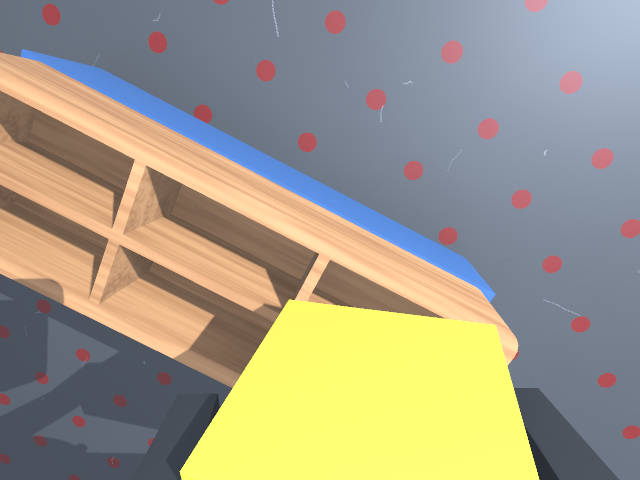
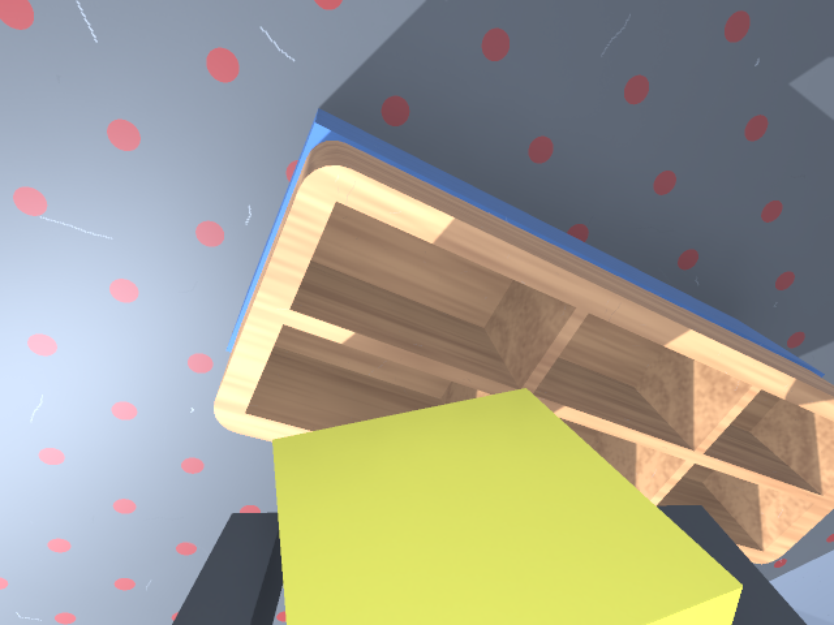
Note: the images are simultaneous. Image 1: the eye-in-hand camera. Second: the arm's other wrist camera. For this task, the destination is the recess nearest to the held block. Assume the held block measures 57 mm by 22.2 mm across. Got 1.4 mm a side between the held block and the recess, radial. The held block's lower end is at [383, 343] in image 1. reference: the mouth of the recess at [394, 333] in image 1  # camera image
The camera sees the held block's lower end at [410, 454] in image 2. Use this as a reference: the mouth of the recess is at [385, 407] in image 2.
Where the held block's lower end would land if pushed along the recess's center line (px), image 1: [381, 322]
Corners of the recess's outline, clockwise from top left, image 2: [283, 324], [512, 401], [465, 471], [244, 413]
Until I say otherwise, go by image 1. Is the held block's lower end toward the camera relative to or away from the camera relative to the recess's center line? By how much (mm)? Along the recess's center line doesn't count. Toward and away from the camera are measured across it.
Toward, 4.5 mm
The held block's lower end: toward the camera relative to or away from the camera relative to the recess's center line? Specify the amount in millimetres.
Toward, 4.5 mm
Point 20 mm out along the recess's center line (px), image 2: [395, 468]
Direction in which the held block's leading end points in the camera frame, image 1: [0.26, -0.38, 0.89]
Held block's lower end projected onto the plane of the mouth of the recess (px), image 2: [402, 417]
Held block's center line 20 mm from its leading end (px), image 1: [375, 394]
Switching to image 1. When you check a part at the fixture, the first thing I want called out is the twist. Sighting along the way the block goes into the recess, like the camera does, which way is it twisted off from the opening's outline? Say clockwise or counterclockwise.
counterclockwise
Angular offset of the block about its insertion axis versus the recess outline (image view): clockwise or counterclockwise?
counterclockwise
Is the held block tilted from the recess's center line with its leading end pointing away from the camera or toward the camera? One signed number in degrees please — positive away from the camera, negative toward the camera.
-5
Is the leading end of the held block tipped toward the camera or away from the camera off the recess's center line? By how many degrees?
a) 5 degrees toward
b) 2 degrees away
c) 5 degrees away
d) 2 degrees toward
a
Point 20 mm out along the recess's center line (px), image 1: [400, 370]
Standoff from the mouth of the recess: 12.6 mm
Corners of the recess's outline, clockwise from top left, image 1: [330, 259], [496, 344], [453, 401], [295, 321]
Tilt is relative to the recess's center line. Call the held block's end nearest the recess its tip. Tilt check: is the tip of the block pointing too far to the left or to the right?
right
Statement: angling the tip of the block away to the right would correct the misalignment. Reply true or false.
false
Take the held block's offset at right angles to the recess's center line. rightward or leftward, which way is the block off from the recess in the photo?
leftward
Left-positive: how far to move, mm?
-3.6 mm
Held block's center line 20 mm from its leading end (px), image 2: [442, 517]
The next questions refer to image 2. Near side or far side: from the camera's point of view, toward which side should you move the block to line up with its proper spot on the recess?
Near side
